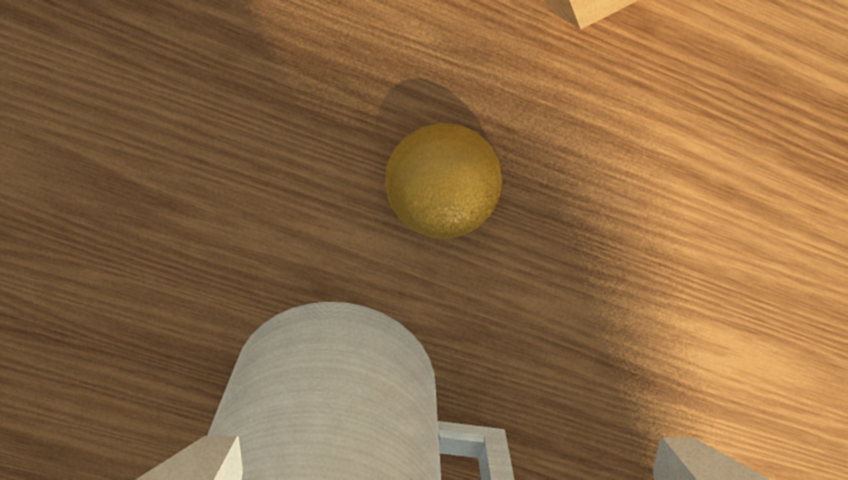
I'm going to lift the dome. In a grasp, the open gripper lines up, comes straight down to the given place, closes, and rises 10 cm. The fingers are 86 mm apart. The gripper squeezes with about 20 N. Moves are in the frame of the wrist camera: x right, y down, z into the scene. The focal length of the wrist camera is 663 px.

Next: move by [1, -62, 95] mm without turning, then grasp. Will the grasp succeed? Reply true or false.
false
